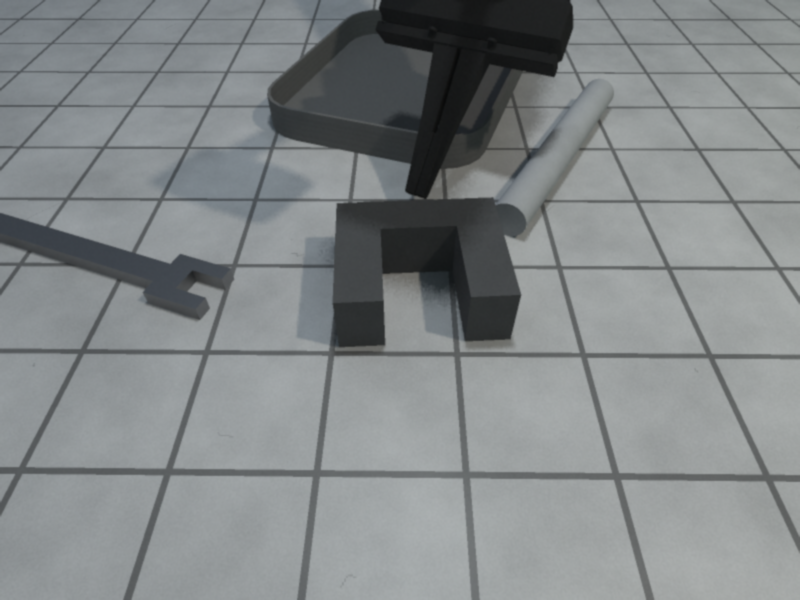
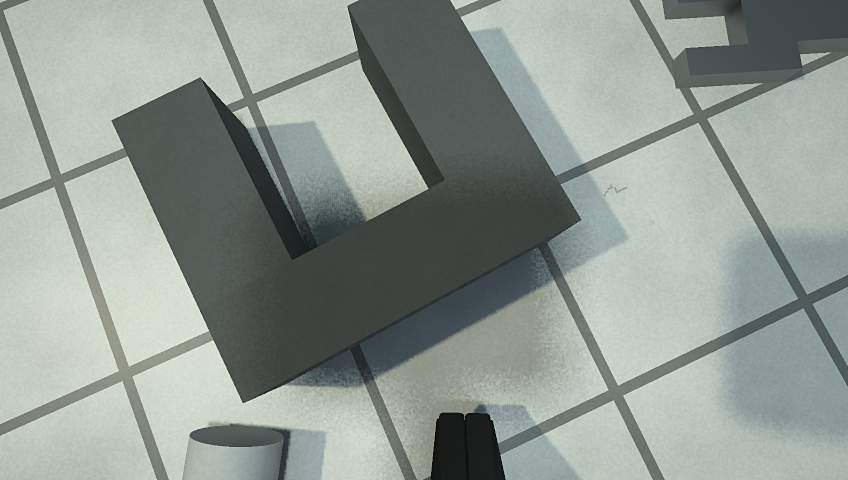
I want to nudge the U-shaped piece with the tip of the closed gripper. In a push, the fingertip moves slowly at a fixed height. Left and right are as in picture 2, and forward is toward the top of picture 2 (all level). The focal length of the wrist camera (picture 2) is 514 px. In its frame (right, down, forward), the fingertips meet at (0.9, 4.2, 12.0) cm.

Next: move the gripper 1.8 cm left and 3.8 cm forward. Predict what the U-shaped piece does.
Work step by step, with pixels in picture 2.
The push goes from (463, 421) to (387, 260).
In picture 2, it goes mostly up.
The center of mass is at (361, 204).
The push's line passes through the center of mass.
Pushing up, through the center of mass, slides it with almost no turn.
Answer: It slides along with almost no turn.

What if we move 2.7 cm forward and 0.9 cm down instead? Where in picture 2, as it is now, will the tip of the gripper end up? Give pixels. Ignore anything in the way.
(459, 305)
